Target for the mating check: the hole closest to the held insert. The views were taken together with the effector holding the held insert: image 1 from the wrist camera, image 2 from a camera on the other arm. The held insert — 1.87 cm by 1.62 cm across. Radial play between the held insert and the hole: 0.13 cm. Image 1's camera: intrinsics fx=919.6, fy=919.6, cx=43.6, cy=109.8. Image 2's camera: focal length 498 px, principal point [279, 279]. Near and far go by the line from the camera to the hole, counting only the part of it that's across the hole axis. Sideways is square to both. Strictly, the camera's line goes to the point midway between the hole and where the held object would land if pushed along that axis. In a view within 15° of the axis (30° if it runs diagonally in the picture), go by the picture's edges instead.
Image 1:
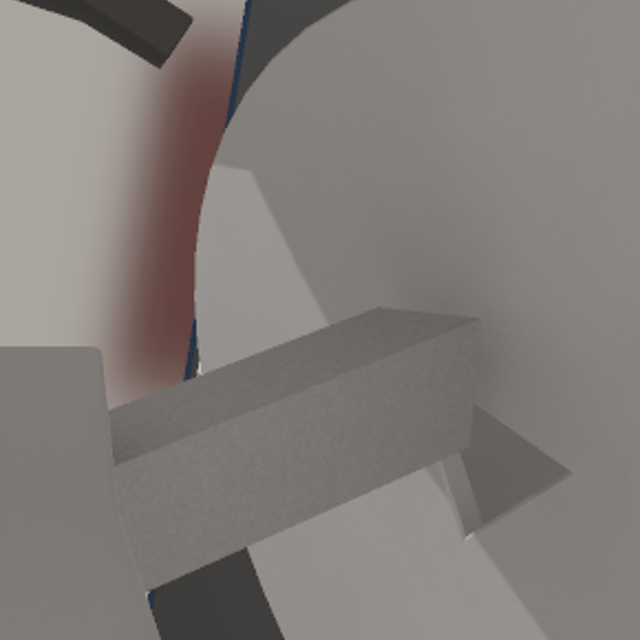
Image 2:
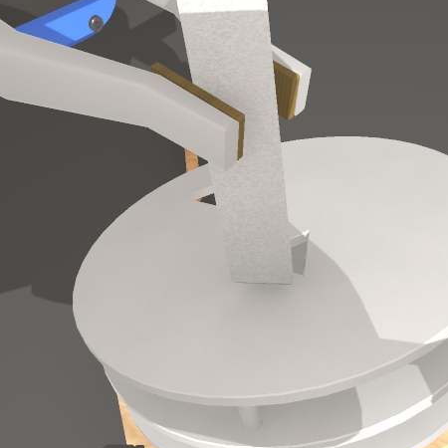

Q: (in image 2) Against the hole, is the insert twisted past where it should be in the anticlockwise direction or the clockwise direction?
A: anticlockwise

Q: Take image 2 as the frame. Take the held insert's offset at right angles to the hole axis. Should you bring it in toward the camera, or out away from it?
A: Out away from it

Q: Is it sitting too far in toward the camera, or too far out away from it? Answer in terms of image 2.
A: Too far in toward the camera

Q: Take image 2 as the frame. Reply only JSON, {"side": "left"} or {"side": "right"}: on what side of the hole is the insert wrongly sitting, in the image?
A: {"side": "left"}

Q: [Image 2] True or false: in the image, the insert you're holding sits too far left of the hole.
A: True

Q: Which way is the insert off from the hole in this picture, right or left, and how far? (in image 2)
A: Left, 7.3 mm

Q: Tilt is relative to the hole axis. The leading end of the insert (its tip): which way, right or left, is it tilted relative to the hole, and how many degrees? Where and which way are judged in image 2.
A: Left, 6°
